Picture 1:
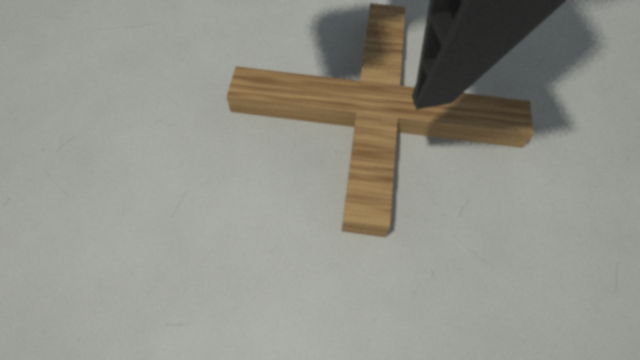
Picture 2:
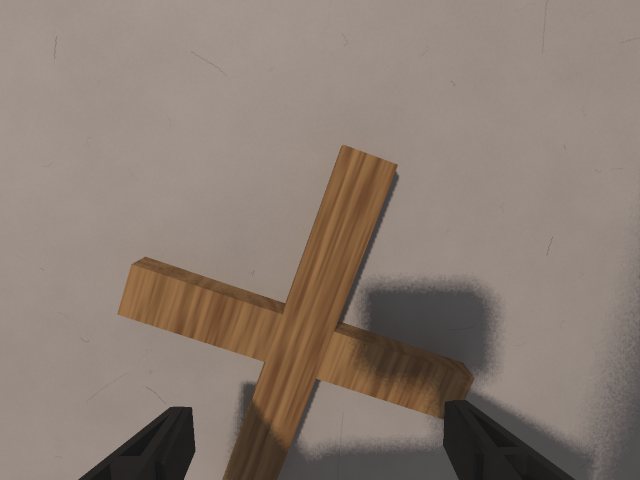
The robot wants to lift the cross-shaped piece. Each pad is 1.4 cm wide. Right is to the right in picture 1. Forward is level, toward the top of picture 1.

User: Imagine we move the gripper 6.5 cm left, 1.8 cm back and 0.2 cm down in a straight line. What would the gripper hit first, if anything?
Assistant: Nothing
